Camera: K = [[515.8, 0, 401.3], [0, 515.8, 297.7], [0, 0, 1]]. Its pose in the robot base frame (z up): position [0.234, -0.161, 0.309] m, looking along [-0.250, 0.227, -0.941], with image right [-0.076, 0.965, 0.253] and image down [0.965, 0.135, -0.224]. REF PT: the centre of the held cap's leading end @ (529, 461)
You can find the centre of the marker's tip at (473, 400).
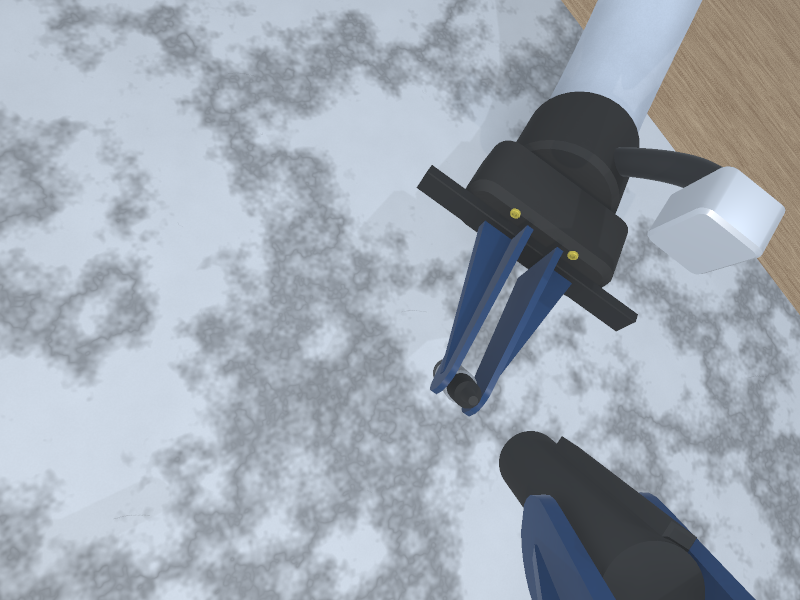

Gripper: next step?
It's lined up and straight, so slide it straight on.
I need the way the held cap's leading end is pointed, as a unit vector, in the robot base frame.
[-0.27, 0.16, -0.95]
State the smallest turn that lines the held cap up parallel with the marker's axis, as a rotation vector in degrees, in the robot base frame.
[0, 0, 0]
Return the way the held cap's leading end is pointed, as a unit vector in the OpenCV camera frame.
[-0.07, -0.03, 1.00]
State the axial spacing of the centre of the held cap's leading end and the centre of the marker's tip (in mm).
63.6 mm
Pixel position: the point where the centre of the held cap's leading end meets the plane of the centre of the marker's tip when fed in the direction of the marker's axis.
(473, 400)
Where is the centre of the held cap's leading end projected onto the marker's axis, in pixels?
(529, 461)
